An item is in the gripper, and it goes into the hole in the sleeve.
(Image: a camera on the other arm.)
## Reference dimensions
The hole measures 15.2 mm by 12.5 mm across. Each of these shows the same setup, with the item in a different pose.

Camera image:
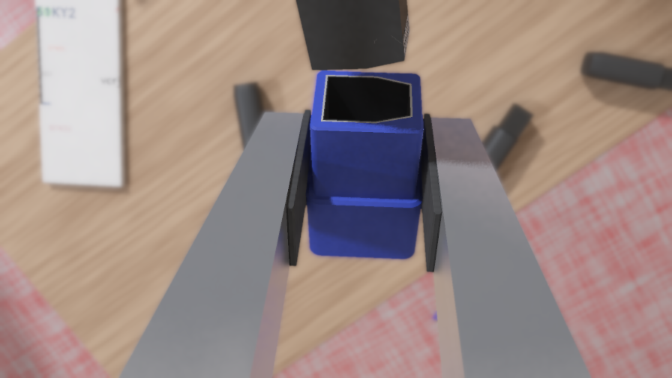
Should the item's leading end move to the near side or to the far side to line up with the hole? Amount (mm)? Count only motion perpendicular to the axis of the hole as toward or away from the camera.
1.4 mm to the far side
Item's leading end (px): [362, 47]
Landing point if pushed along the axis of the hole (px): [361, 103]
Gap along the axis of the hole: 11.9 mm

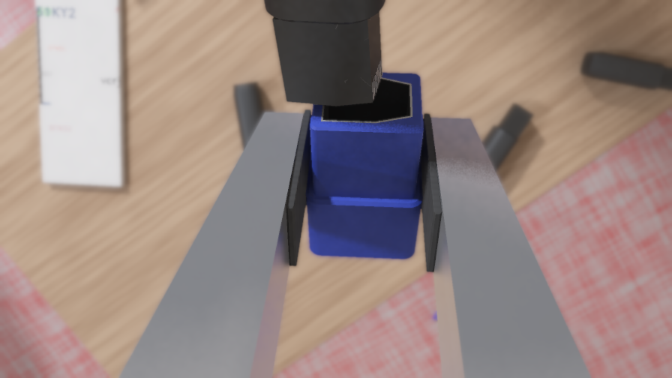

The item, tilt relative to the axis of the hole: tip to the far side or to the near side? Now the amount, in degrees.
3 degrees to the near side

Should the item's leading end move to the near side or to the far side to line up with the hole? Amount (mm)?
0.0 mm
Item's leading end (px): [336, 86]
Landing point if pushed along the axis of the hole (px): [336, 98]
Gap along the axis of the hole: 2.8 mm

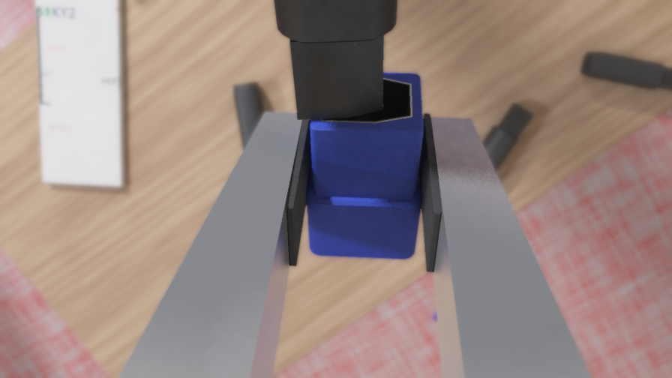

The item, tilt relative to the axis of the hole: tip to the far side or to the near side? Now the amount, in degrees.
0 degrees
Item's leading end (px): [339, 96]
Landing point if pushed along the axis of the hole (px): [339, 98]
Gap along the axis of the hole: 0.4 mm

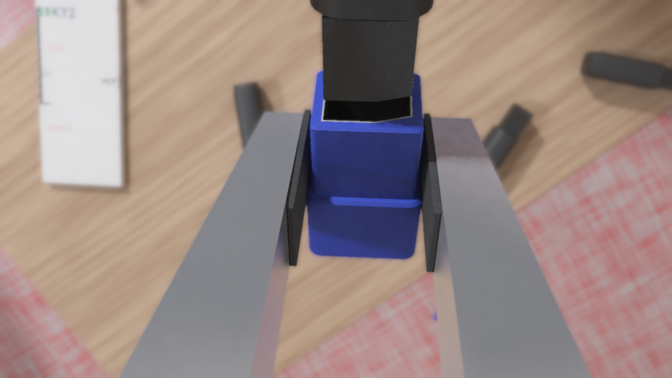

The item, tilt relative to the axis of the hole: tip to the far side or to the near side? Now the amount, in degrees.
0 degrees

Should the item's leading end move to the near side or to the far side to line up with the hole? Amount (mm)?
0.0 mm
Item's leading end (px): [368, 80]
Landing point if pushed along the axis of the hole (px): [367, 98]
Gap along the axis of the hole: 4.1 mm

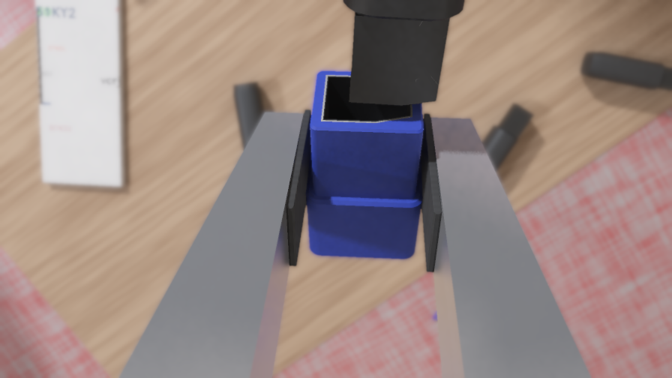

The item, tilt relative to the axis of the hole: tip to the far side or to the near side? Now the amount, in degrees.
6 degrees to the near side
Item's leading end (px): [392, 86]
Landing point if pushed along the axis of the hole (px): [391, 99]
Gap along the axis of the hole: 2.9 mm

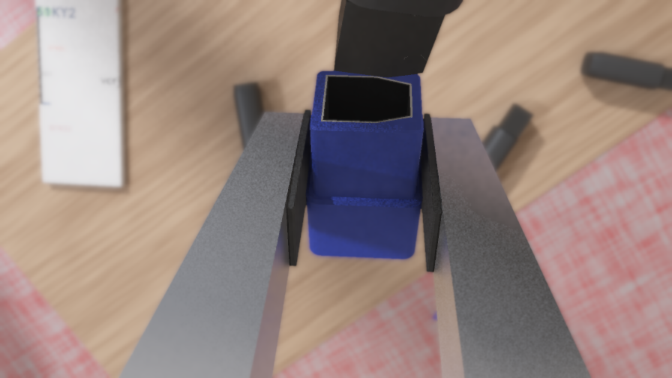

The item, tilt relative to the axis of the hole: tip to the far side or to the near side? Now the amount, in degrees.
15 degrees to the far side

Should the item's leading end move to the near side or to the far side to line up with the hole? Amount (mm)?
0.6 mm to the near side
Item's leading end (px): [379, 48]
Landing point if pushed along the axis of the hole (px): [377, 97]
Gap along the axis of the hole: 10.5 mm
